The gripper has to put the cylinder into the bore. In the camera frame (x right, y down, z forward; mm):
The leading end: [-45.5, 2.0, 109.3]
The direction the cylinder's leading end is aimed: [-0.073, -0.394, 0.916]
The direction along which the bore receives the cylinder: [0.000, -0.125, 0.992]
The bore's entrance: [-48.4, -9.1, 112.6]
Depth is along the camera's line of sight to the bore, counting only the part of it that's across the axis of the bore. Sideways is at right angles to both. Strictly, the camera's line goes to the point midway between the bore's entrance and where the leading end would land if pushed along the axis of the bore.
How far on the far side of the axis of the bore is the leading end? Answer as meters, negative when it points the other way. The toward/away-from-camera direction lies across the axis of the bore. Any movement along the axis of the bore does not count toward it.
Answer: -0.001
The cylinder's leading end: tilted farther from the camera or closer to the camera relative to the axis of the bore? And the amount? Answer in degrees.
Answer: 1 degree farther
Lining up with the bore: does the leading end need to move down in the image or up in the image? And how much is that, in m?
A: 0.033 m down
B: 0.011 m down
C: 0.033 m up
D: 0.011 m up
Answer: D
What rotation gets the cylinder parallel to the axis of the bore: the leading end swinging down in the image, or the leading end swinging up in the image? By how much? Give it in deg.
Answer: 17 degrees down
